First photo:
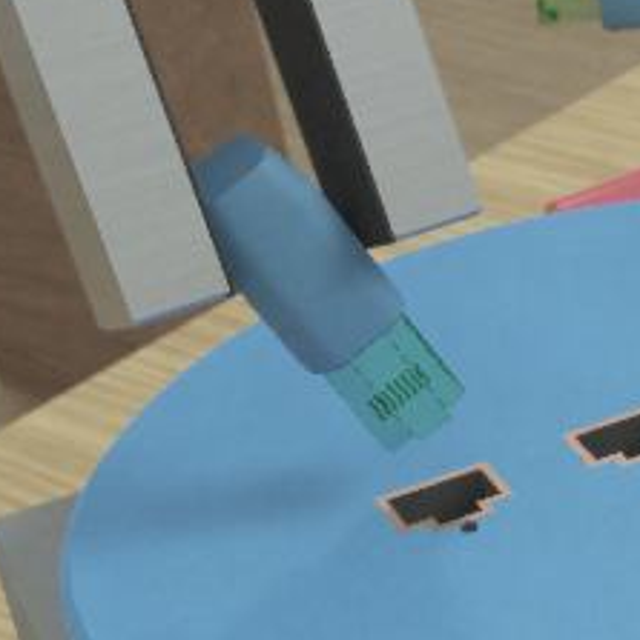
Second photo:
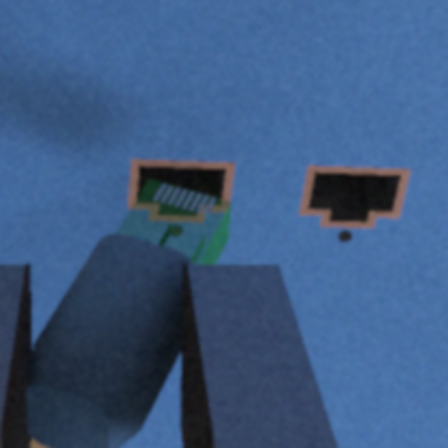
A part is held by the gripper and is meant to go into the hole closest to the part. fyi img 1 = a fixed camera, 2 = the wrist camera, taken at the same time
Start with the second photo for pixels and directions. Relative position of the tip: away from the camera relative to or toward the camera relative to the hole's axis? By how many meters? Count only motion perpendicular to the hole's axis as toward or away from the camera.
0.0046 m toward
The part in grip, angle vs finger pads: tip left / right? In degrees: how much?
22.9° right
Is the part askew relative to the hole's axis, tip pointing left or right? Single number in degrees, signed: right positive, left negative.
22.5
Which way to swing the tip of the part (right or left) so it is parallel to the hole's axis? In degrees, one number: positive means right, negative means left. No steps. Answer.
-22.5
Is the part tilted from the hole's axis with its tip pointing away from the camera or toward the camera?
Away
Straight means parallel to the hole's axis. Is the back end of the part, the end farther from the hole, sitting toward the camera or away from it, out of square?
Toward the camera
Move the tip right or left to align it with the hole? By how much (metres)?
0.0010 m left
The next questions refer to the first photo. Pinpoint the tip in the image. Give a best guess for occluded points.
(419, 414)
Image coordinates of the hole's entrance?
(444, 497)
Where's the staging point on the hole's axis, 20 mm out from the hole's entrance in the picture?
(413, 354)
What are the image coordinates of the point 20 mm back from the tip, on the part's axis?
(324, 297)
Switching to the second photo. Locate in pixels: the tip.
(189, 208)
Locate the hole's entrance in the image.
(180, 185)
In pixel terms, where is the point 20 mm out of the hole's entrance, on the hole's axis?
(187, 291)
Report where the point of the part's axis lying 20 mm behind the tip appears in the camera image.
(133, 306)
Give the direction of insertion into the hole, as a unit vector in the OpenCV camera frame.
[0.00, -0.61, 0.79]
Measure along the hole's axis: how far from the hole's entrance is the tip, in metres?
0.0094 m
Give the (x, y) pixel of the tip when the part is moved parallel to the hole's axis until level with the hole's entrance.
(186, 161)
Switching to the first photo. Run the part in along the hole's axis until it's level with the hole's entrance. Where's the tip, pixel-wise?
(433, 479)
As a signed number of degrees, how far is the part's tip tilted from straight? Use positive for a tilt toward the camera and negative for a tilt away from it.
-4.2°
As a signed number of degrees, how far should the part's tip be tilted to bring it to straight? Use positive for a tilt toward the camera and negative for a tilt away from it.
+4.2°
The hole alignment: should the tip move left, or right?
Right
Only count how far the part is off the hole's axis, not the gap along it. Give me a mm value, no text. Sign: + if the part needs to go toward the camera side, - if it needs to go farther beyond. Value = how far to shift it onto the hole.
4.6
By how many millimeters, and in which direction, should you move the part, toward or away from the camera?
4.6 mm toward the camera
